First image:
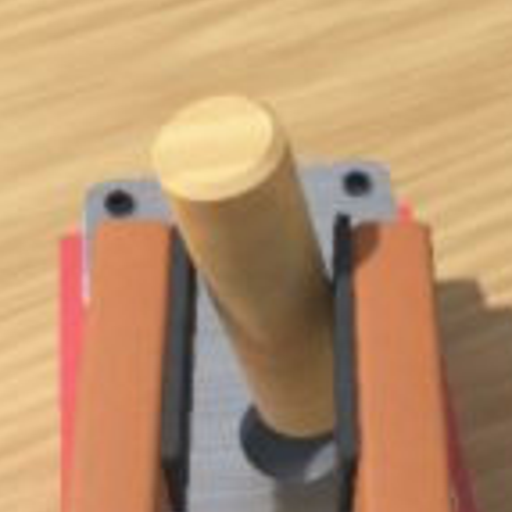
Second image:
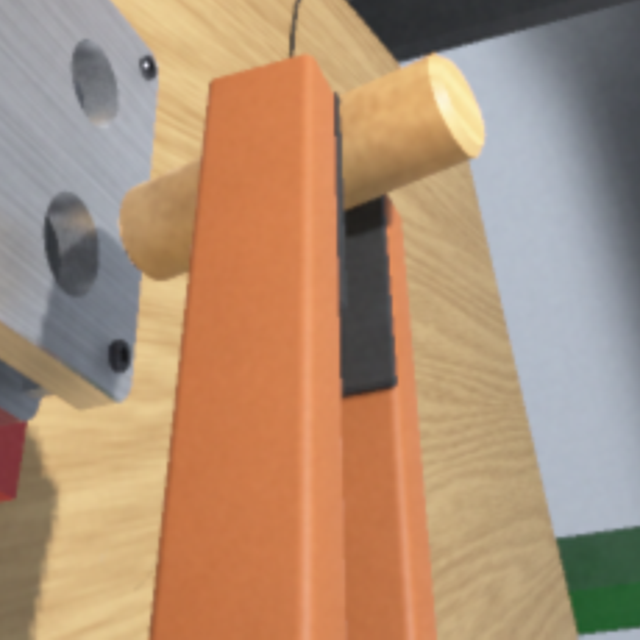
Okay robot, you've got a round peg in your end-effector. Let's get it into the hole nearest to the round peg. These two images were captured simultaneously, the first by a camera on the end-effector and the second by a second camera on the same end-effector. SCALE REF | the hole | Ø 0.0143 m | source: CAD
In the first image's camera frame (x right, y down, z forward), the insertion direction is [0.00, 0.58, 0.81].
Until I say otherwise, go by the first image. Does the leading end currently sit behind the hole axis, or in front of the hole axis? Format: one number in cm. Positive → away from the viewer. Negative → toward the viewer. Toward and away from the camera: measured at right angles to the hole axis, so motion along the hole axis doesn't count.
0.01

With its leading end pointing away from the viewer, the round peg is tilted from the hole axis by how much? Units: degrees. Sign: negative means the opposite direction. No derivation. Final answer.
-0.5

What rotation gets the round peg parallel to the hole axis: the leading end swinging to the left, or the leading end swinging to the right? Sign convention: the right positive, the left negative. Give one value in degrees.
-11.5

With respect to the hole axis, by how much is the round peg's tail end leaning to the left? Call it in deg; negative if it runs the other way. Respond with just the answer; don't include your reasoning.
11.5
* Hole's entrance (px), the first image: [293, 433]
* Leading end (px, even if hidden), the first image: [309, 394]
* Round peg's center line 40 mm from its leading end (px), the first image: [236, 194]
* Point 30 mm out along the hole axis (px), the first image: [294, 306]
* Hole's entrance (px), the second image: [72, 243]
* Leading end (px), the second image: [145, 235]
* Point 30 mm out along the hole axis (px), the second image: [274, 194]
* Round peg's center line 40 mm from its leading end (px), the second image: [401, 127]
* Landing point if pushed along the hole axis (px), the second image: [79, 250]
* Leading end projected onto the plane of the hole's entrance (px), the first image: [308, 432]
